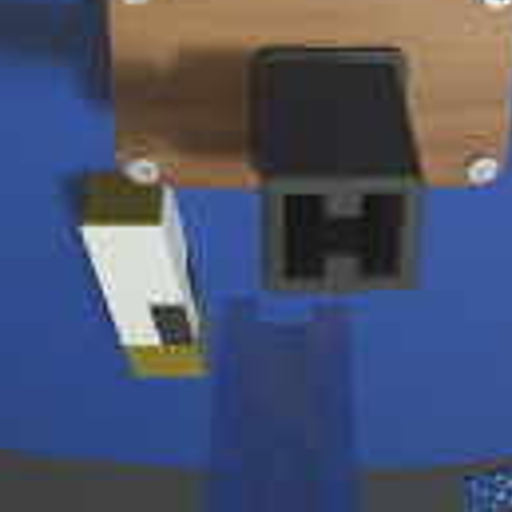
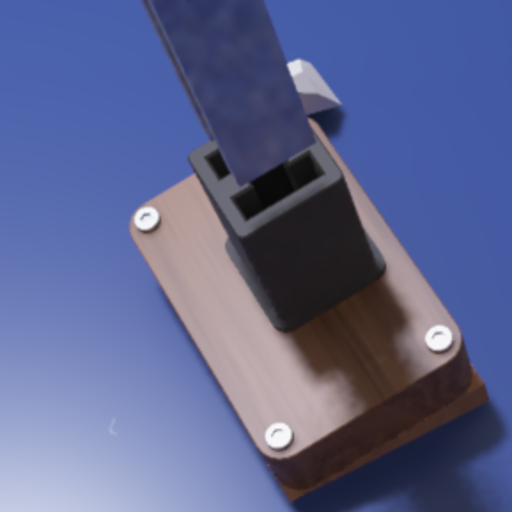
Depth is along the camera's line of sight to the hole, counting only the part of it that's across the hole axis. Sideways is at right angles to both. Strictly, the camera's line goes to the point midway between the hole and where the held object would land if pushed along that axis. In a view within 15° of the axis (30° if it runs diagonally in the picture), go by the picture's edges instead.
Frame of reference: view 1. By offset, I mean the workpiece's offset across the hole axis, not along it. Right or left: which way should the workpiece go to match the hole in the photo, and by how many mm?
Right, 9.8 mm
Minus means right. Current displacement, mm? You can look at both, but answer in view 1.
9.8 mm
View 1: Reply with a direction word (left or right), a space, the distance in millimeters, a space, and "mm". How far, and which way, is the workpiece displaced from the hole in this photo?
left 9.8 mm
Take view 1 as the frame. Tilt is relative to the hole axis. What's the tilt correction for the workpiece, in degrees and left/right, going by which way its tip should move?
2.1° left
